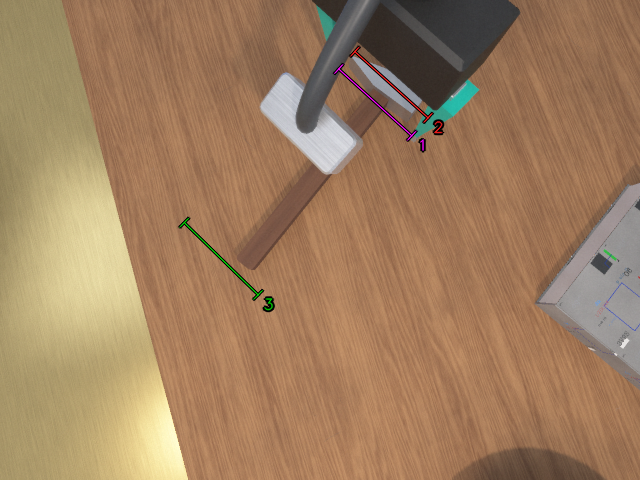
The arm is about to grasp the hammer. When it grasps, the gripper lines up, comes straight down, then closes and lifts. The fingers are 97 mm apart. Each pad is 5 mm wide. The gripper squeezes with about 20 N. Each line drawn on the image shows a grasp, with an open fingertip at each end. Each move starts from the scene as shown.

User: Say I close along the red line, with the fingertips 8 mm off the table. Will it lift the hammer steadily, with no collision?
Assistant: No

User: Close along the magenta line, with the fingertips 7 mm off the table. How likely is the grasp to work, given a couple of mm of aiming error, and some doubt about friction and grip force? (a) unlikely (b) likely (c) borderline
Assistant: b
